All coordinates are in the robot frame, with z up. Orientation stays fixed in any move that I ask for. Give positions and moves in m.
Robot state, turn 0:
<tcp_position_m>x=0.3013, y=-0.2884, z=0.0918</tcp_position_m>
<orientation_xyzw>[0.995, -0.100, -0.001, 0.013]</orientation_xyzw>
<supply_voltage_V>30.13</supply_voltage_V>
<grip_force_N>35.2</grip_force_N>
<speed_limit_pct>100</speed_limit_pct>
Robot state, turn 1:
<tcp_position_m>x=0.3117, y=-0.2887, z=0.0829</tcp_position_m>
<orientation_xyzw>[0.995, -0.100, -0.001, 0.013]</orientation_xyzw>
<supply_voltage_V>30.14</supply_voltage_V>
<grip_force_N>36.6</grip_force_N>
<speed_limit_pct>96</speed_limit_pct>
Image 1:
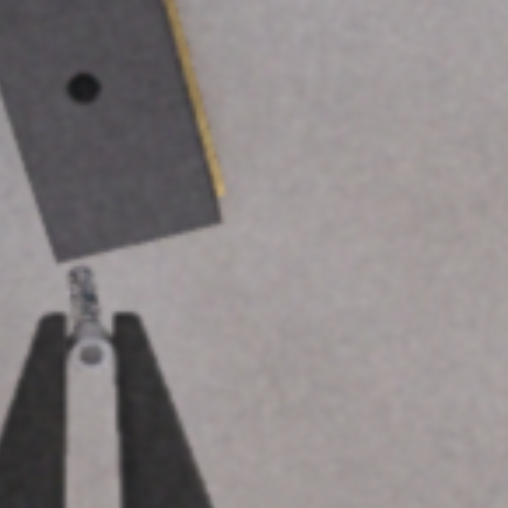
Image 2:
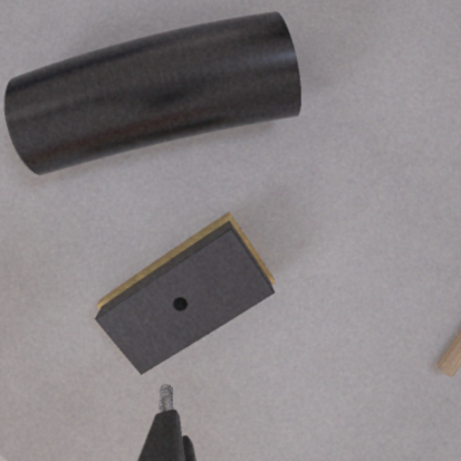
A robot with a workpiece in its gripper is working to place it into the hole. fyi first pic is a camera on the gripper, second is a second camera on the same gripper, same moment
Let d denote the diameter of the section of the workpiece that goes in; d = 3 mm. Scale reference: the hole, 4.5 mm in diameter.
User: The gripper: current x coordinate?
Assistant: 0.3117 m
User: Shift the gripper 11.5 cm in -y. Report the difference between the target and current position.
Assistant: x=0.0000, y=-0.1150, z=0.0000
